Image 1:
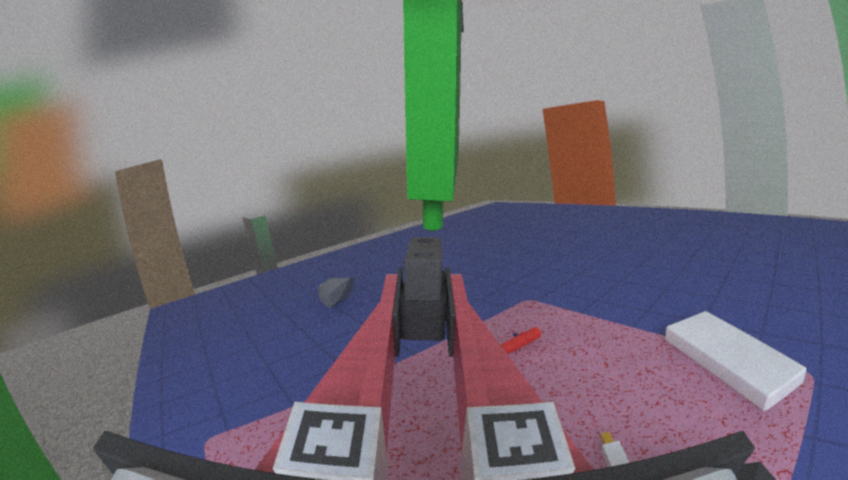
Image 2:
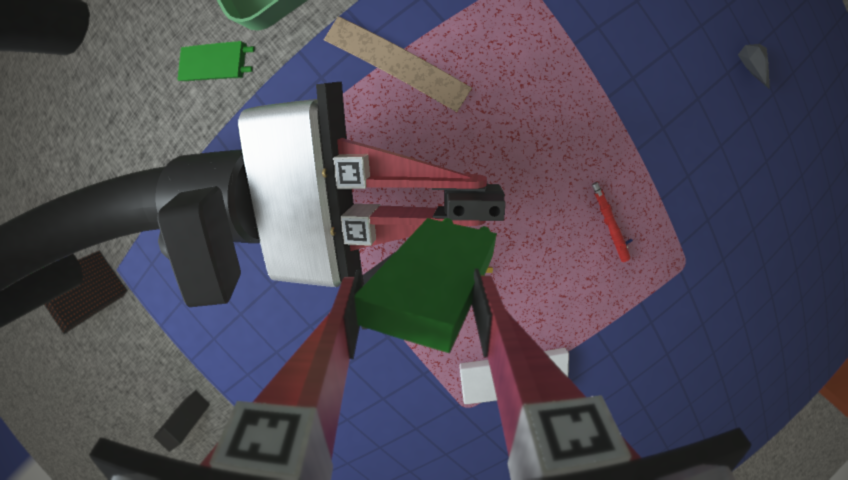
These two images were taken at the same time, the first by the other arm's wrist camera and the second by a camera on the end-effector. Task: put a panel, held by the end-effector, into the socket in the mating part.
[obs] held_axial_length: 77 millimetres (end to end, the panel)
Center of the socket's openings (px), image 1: [424, 247]
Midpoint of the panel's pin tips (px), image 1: [435, 212]
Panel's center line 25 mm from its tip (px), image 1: [436, 127]
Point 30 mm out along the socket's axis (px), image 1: [425, 148]
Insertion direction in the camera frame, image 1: [-0.01, 0.97, 0.23]
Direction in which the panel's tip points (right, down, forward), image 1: [0.01, 0.85, 0.52]
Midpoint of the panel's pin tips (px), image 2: [466, 227]
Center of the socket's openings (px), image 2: [476, 211]
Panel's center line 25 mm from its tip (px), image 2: [451, 250]
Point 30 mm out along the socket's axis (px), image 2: [483, 237]
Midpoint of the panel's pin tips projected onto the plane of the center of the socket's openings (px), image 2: [464, 217]
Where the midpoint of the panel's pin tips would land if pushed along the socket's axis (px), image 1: [435, 252]
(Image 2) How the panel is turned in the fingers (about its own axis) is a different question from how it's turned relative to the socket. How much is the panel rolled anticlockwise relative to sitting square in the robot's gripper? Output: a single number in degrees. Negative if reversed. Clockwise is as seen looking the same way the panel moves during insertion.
-5
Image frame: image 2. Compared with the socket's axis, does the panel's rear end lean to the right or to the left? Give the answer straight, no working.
Left
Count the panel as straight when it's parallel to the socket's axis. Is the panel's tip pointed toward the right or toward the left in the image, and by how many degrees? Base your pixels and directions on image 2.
Toward the right, 18°
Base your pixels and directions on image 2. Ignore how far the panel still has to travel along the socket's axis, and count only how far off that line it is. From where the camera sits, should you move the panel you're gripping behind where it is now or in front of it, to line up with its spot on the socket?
In front
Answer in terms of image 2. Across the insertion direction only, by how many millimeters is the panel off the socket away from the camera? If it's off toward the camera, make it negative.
+2 mm
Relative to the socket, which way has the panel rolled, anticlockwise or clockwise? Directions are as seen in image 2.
Clockwise
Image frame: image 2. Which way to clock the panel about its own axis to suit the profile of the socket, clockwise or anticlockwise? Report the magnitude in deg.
5° anticlockwise
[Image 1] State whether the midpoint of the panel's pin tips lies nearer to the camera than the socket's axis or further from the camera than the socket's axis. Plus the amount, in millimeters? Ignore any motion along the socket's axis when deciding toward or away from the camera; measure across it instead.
6 mm nearer
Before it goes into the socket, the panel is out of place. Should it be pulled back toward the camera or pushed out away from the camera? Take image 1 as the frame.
Pushed out
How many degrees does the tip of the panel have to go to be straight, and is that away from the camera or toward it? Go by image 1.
18°, toward the camera
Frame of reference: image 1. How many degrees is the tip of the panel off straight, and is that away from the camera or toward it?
18°, away from the camera
